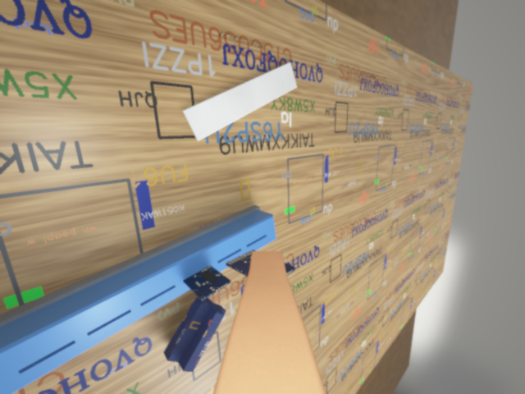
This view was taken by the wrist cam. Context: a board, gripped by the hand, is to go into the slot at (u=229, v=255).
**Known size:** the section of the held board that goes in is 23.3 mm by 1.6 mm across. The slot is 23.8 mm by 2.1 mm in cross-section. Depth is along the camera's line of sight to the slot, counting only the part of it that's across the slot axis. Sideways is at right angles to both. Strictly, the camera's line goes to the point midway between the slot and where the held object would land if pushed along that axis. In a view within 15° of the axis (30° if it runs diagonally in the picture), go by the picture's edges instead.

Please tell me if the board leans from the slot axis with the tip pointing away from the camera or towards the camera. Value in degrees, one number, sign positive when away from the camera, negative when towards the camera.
-5

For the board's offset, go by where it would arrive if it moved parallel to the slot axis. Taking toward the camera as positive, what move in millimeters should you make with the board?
-28.8 mm

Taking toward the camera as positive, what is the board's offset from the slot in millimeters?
28.8 mm

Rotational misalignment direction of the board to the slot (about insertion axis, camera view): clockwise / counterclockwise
clockwise

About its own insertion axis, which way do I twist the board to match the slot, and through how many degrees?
Counterclockwise, through 9 degrees.

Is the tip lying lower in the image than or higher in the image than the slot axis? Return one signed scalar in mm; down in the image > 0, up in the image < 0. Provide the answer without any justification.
-2.9

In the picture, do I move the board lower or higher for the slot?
Move it lower in the picture.
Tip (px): [239, 256]
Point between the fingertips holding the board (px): [267, 268]
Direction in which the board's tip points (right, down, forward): [-0.73, -0.14, 0.66]
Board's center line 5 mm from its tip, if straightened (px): [244, 259]
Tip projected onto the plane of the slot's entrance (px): [207, 237]
